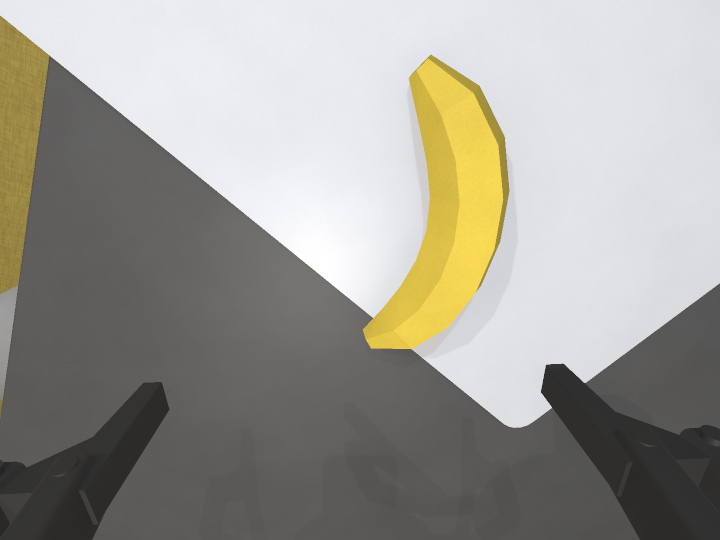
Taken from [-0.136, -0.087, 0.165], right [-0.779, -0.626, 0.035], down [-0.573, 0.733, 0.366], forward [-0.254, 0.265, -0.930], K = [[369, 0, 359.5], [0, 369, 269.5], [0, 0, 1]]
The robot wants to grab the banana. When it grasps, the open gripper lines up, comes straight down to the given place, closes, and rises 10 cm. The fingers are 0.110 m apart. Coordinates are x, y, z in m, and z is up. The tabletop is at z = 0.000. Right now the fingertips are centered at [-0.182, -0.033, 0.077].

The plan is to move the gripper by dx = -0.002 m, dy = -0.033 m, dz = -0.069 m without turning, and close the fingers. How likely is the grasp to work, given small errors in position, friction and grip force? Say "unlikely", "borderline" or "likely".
likely

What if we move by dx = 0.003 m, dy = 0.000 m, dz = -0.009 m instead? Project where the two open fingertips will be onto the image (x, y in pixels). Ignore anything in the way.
[171, 372] and [523, 356]
